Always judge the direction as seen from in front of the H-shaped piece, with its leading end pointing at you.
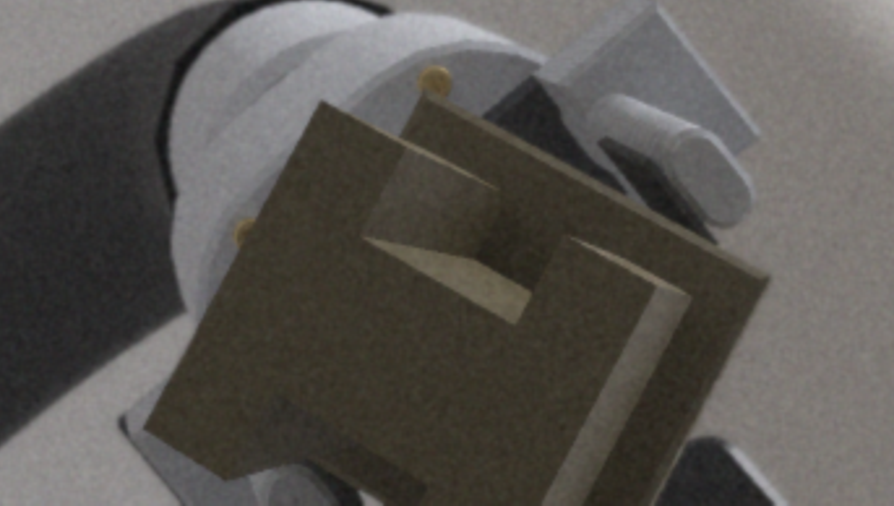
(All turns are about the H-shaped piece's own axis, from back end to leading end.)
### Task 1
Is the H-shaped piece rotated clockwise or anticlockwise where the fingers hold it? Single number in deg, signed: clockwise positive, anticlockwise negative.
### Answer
-21
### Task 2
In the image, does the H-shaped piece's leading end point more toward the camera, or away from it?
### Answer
Toward
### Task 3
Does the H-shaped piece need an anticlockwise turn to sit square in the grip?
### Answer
No
